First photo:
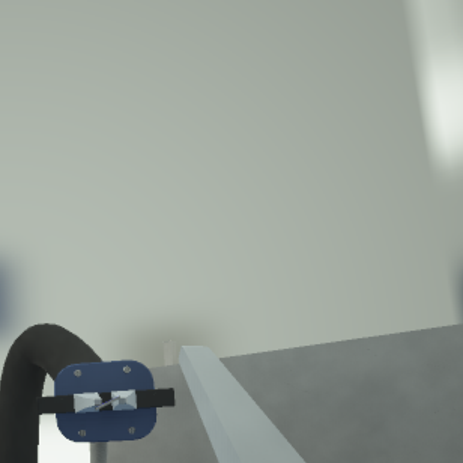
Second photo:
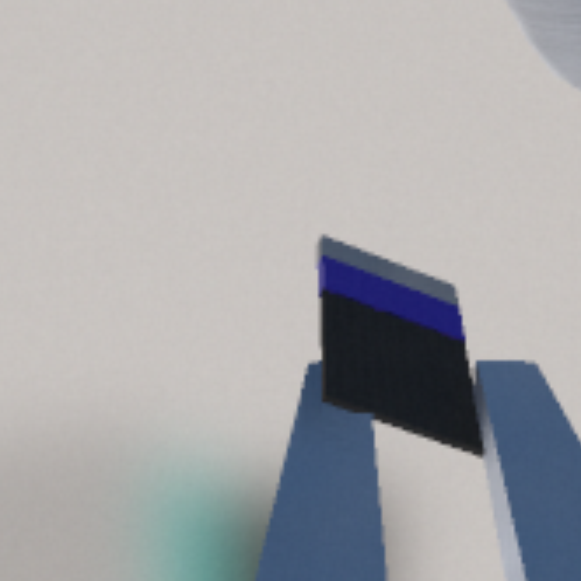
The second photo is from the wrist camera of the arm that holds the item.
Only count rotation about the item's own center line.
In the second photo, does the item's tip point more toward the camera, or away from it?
away
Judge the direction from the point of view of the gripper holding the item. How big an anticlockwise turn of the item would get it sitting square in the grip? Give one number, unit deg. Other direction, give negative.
+23
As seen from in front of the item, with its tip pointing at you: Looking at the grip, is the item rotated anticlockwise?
yes
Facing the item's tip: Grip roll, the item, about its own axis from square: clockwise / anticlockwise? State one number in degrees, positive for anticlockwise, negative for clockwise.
+23
